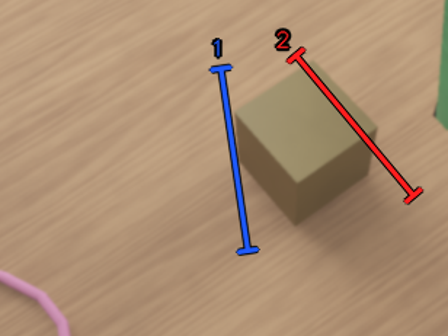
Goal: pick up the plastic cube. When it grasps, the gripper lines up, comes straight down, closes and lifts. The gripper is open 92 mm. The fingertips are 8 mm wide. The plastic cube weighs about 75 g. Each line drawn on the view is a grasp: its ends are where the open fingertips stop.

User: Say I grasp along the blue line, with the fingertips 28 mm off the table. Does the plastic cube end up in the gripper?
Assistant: No
